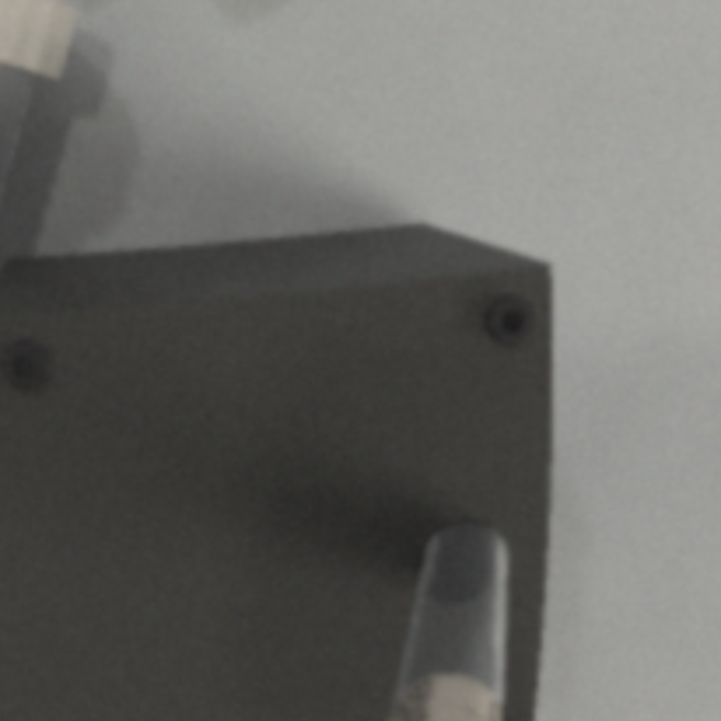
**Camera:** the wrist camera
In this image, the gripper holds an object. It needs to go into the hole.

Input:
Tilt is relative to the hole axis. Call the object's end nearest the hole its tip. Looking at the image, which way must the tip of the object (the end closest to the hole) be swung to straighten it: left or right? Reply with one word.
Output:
left
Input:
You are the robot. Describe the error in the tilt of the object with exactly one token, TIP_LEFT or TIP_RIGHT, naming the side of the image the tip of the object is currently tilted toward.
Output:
TIP_RIGHT
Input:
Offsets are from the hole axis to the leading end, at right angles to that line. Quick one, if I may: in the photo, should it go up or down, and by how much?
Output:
Down, 1.0 mm
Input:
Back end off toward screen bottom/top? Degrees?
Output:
Toward screen bottom, 3.1°
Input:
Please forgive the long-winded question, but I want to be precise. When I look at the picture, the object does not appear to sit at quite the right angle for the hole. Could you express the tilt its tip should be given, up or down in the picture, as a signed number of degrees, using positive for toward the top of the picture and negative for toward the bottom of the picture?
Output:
-3.1°
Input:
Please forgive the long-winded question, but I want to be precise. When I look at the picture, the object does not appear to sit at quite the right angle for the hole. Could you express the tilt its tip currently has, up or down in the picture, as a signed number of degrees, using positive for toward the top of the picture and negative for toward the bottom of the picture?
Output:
+3.1°
